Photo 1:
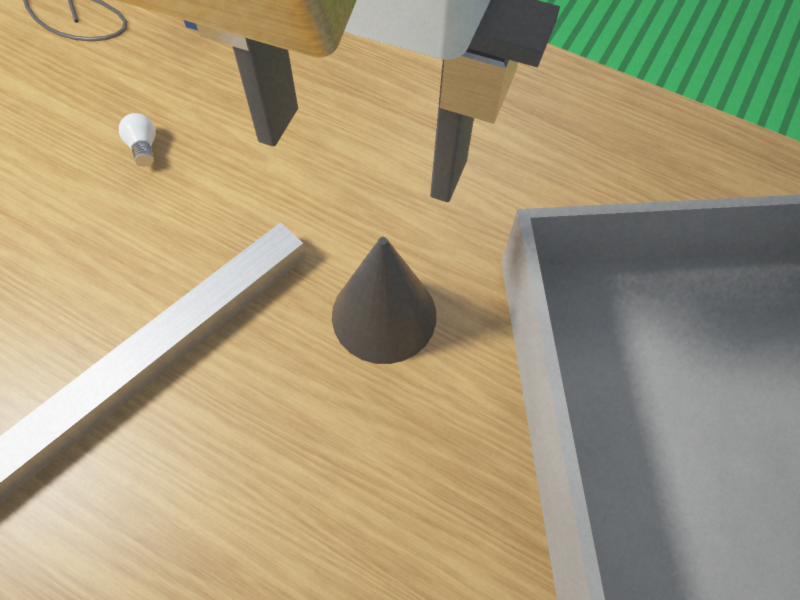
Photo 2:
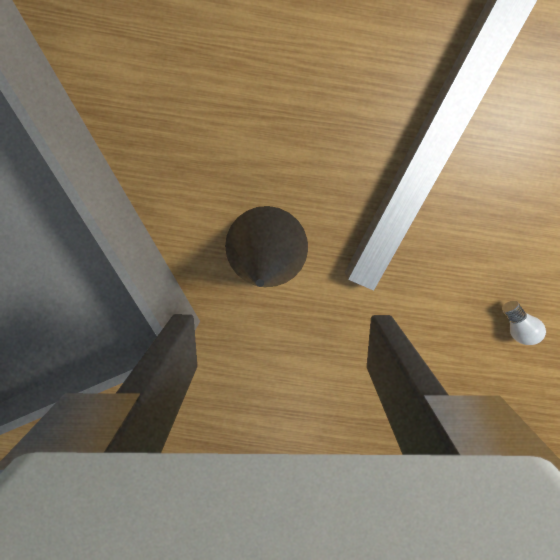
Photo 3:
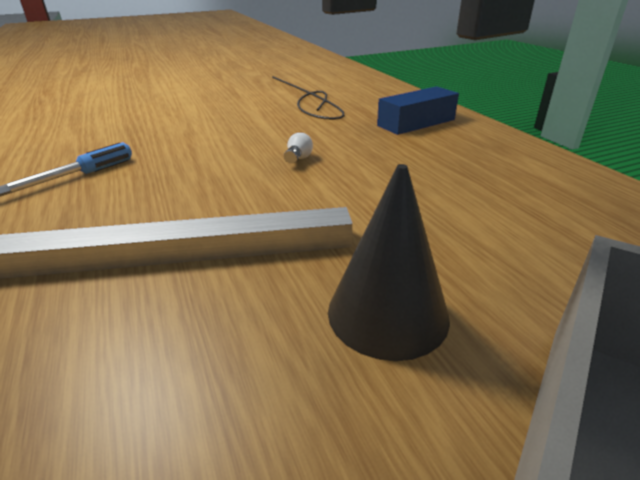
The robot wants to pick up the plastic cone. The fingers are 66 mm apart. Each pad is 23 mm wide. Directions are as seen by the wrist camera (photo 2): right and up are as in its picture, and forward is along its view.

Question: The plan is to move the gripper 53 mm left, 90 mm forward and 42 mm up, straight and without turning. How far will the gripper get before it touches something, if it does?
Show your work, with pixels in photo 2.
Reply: Path of the gripper's tip: (281, 341) to (197, 251)
Height above the table: 130 mm to 32 mm
After 77 mm, a finger hits the plastic cone at (275, 274).
Answer: About 77 mm

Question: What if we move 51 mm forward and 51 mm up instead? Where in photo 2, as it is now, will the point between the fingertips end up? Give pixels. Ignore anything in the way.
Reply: (281, 228)

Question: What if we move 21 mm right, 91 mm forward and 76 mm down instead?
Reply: (314, 434)

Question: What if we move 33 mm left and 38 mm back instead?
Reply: (165, 364)

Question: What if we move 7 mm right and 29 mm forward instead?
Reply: (296, 330)
